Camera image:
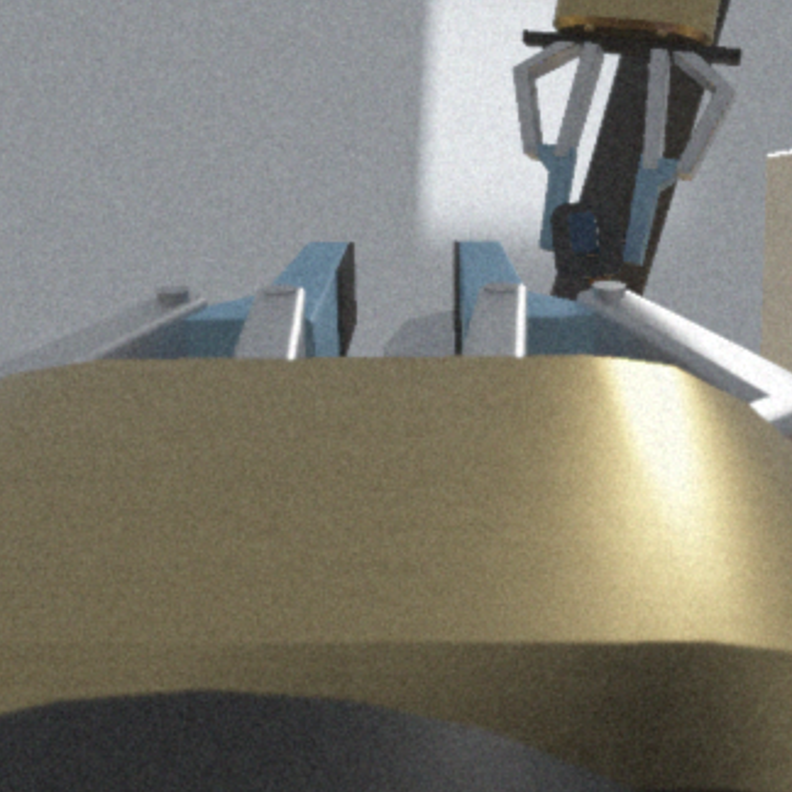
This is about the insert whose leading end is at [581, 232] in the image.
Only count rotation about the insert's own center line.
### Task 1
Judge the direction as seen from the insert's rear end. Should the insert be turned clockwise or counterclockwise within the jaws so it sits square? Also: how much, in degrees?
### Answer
17 degrees counterclockwise
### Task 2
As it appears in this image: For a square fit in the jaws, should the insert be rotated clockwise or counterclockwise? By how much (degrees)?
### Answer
17 degrees clockwise
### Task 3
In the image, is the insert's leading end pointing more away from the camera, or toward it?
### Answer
Toward
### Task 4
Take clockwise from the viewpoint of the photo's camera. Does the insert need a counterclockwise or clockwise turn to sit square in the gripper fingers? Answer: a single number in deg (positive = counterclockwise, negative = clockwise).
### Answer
-17
